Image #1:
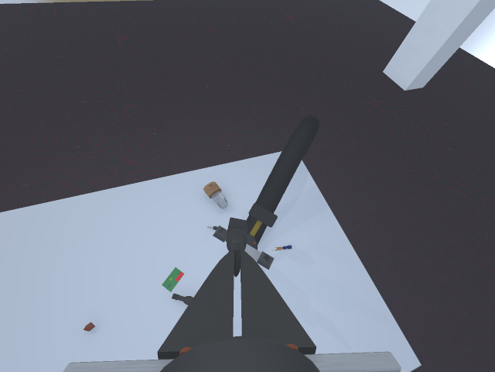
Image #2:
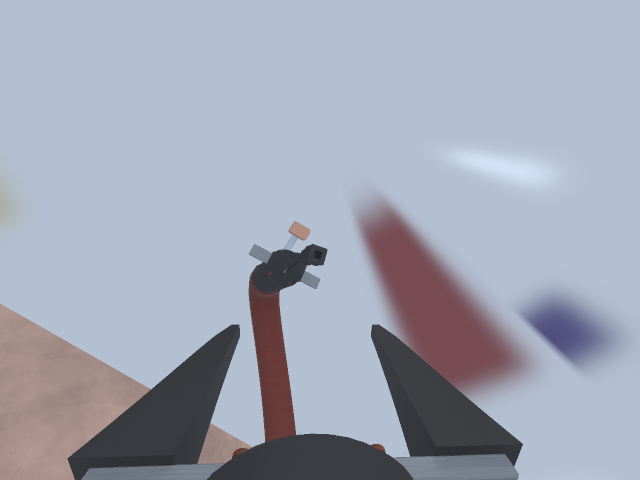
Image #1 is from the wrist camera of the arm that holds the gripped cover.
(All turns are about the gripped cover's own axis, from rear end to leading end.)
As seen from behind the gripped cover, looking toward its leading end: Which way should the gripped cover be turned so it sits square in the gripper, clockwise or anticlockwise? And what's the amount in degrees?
11° anticlockwise
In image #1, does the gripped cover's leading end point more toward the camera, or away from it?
Away
